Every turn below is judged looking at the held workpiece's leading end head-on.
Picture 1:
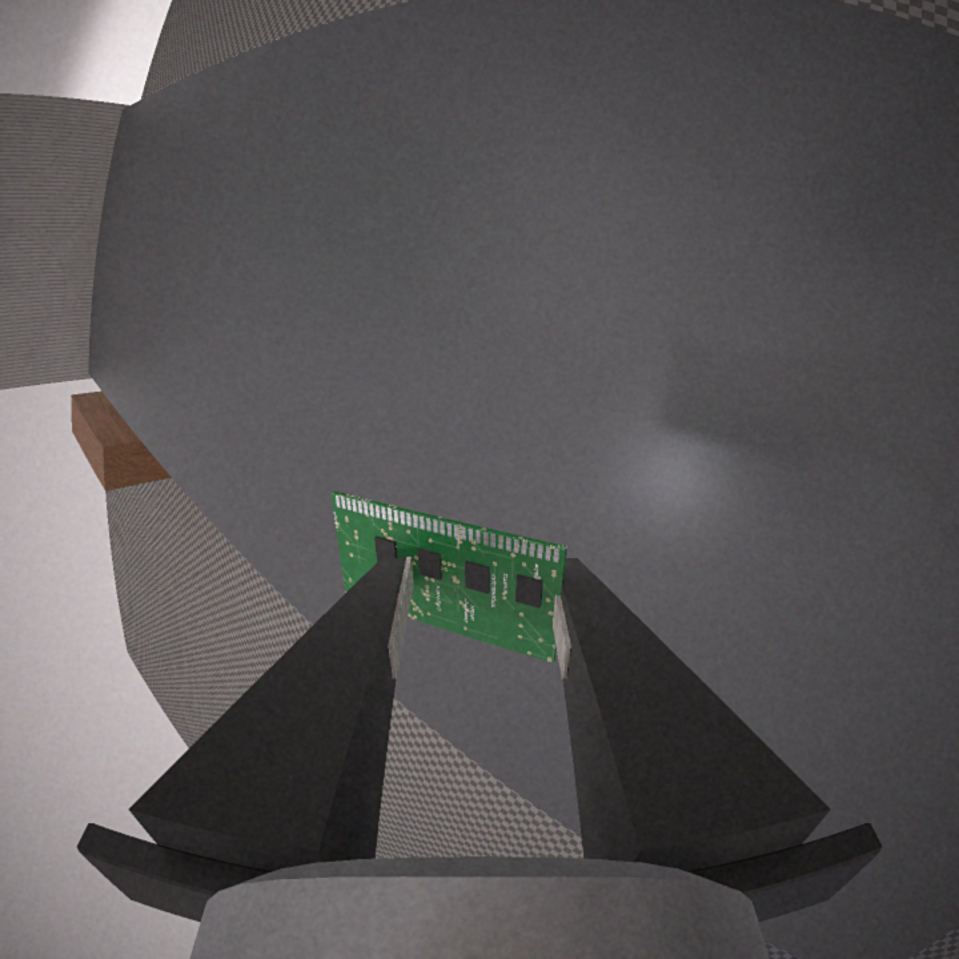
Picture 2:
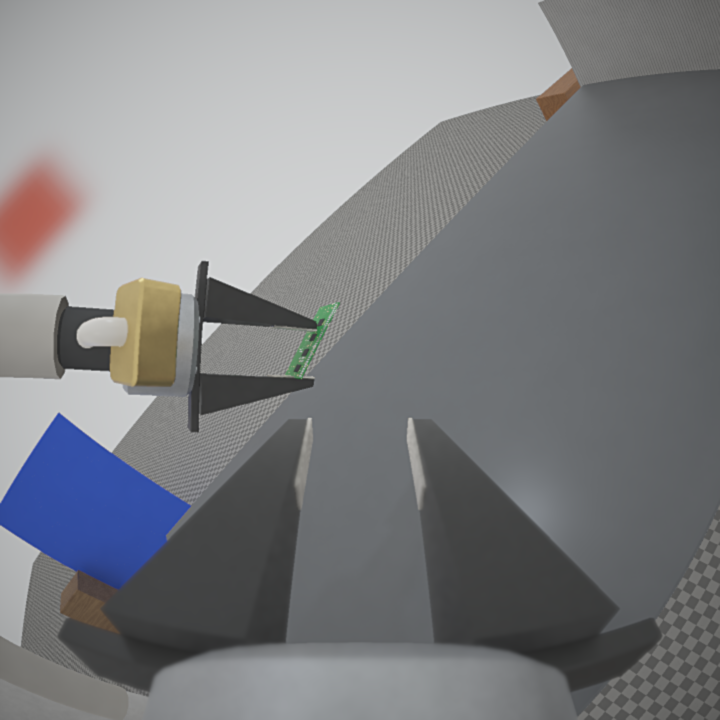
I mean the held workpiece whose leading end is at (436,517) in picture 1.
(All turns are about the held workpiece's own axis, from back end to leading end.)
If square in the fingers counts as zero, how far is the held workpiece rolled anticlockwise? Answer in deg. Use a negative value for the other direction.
-26
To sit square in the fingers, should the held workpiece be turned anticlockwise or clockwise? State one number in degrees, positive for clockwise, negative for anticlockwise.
-26
